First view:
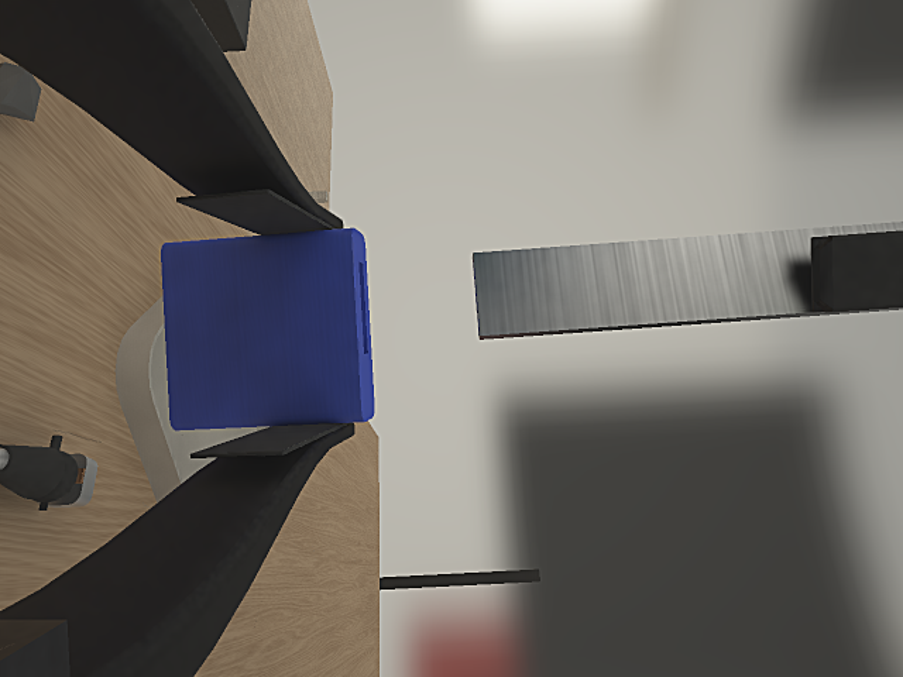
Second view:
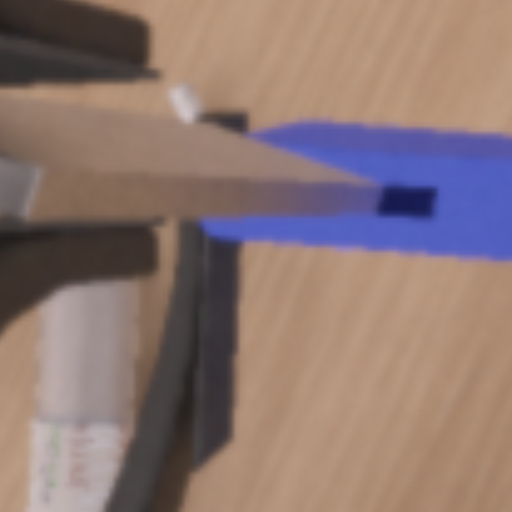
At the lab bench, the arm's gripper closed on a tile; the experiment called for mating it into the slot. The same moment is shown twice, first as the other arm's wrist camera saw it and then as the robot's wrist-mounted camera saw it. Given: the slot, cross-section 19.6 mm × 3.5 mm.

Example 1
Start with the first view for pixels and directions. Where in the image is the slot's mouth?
(363, 308)
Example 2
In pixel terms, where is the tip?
(475, 296)
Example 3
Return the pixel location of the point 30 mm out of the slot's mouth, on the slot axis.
(503, 298)
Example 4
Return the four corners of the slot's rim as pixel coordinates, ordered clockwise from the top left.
(358, 261), (362, 263), (368, 353), (364, 353)
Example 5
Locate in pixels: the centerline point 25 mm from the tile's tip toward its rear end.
(589, 287)
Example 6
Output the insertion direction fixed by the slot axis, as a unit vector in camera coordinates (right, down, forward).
[-0.99, 0.06, 0.10]
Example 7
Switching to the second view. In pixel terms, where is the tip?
(289, 168)
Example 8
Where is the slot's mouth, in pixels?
(348, 197)
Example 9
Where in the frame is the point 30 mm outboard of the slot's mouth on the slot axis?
(286, 225)
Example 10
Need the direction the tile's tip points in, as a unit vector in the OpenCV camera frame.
[0.12, 0.00, 0.99]
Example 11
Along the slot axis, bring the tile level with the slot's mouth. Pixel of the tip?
(338, 151)
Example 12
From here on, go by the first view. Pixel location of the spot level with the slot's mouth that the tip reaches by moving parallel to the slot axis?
(368, 303)
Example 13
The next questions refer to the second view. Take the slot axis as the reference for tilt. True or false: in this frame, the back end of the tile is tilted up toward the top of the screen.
True
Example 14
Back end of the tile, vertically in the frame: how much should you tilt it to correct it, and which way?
5°, down
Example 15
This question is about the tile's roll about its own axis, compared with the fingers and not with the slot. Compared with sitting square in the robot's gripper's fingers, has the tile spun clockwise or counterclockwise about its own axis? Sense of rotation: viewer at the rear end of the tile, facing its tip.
Clockwise
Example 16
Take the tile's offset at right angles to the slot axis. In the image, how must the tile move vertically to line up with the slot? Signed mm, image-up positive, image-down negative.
-5.1 mm
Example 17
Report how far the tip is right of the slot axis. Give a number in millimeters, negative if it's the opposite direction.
-1.1
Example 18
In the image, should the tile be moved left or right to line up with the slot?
Right
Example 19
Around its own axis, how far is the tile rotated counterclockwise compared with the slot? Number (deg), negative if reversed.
-15
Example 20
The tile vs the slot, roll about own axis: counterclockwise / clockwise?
Clockwise
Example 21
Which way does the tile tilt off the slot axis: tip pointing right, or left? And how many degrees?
0°
